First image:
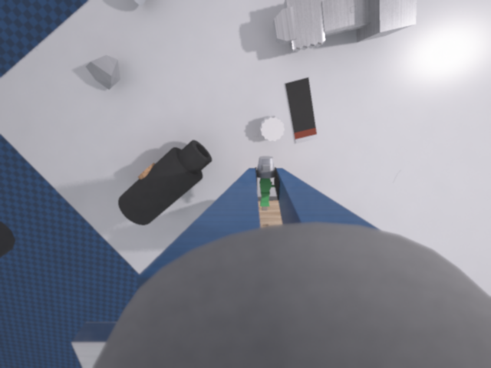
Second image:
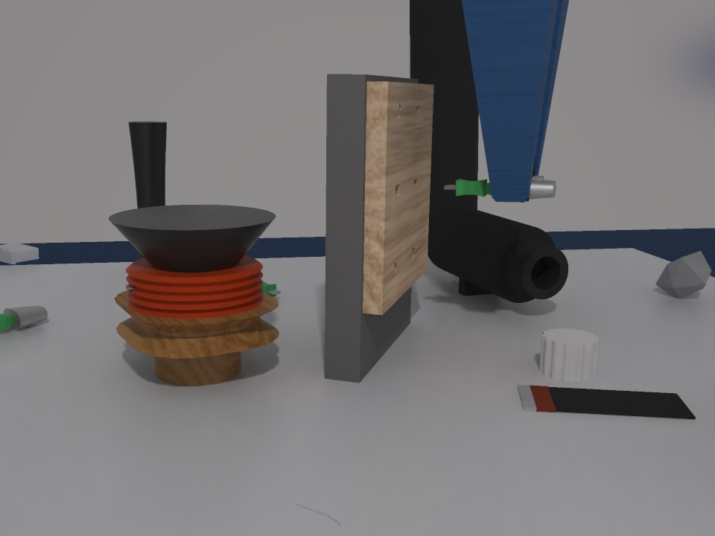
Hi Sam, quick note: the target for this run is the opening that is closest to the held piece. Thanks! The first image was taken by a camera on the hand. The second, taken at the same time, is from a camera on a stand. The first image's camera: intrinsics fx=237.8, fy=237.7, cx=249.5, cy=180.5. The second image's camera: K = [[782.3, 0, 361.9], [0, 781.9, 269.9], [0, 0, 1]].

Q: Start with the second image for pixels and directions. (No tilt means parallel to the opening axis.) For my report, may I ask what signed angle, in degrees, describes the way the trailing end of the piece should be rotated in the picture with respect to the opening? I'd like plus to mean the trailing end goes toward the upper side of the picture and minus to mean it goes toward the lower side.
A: -2°

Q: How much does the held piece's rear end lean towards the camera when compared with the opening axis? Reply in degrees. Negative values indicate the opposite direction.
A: 3

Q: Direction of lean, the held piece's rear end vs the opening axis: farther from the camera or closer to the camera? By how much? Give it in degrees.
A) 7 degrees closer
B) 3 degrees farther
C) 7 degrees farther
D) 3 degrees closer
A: D

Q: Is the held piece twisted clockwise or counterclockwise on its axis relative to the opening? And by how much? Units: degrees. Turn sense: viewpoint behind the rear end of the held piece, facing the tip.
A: Can't tell exactly from this view: probably between 17 degrees clockwise and 21 degrees counterclockwise. A closer look or another angle would help.

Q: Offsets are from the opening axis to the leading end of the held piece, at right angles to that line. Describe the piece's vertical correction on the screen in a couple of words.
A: Move it up

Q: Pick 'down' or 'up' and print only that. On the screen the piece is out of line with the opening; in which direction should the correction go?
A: up

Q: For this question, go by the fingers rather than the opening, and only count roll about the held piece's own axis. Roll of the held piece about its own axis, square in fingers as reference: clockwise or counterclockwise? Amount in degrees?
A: Unclear from this view: probably between 26 degrees clockwise and 13 degrees counterclockwise. I'd look again from closer, or from another side.
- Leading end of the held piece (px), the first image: [264, 210]
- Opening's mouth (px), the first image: [265, 224]
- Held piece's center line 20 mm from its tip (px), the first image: [265, 185]
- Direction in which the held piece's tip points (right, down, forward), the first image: [0.00, 0.92, 0.40]
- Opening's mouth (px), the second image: [415, 182]
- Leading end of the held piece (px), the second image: [445, 187]
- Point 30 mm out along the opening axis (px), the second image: [494, 186]
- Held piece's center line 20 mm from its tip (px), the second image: [498, 188]
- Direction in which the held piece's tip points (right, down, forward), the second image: [-0.94, -0.05, 0.33]
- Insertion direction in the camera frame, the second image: [-0.96, -0.08, 0.28]
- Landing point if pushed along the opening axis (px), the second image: [415, 185]
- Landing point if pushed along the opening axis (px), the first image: [265, 224]
